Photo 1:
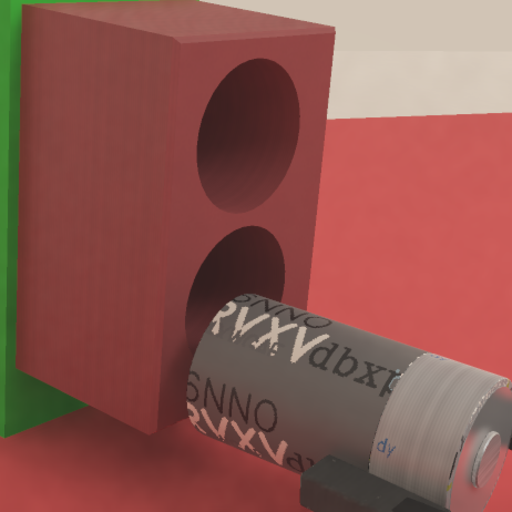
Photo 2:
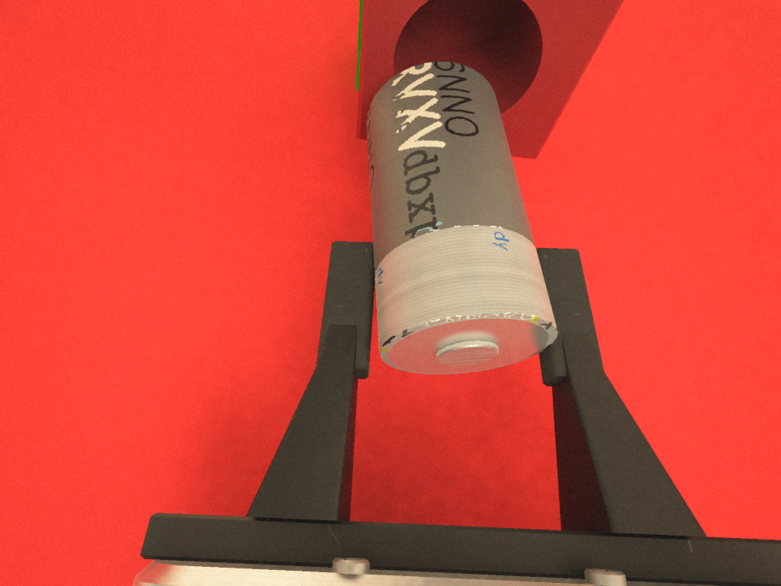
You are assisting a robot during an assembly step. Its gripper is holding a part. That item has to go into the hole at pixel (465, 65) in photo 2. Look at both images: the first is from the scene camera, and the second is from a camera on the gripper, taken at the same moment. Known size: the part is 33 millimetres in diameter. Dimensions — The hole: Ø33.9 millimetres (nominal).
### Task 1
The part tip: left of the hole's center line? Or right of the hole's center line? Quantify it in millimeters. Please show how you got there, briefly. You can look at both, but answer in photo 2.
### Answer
Leading end at [431, 121], hole at [465, 65]
Gap along the axis ≈ 4.3 mm
Pushed straight in, it lands at [431, 110]
Its miss has a component of 36.6 px left
Scale that way ≈ 4.13 px/mm
Offset = 36.6 / 4.13 = 8.9 mm
Answer: Left, 8.9 mm

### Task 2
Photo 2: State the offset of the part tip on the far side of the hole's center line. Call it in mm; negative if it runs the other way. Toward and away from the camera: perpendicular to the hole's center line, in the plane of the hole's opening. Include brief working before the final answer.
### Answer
Photo 2: leading end at [431, 121], hole at [465, 65]
Photo 1: leading end at [230, 364], hole at [237, 298]
Let g be the gap along the axis, d the offset away from photo 2's camera, and s the offset to the right in photo 2
s ≈ -8.9 mm
In photo 2 it looks 11.1 mm out along the axis: 0.56 g + 0.83 d + 0.06 s = 11.1
In photo 1 it looks 3.9 mm out along the axis: 0.81 g + 0.39 d + 0.44 s = 3.9
Solving: g = 4.3 mm, d = 11.1 mm
Answer: 11.1

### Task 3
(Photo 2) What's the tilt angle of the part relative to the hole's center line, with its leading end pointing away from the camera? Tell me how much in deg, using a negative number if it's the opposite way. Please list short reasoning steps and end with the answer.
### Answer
If it were straight, the part would be seen about 39° from end-on
It's seen about 42° from end-on
Its rear end leans 42 - 39 = 3° away from the camera, so its leading end points toward the camera
Answer: -3

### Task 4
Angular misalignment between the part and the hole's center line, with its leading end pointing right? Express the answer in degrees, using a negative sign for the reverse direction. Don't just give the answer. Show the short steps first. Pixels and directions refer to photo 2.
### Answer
Leading end at [431, 121]
50 mm back along its center line: [458, 298]
If it were straight, that would be at [433, 295]
The difference has a component of 25.1 px right
At about 5.07 px/mm, that's 25.1 / 5.07 = 5.0 mm
Its rear end leans asin(5.0 / 50) = 6° that way, so its leading end points left
Answer: -6
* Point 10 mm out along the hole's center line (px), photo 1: [271, 311]
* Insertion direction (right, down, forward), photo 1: [-0.79, -0.26, 0.56]
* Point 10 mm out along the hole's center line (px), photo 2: [468, 93]
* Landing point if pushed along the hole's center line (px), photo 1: [216, 358]

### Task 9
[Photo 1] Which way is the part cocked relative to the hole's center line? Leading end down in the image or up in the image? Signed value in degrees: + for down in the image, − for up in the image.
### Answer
2
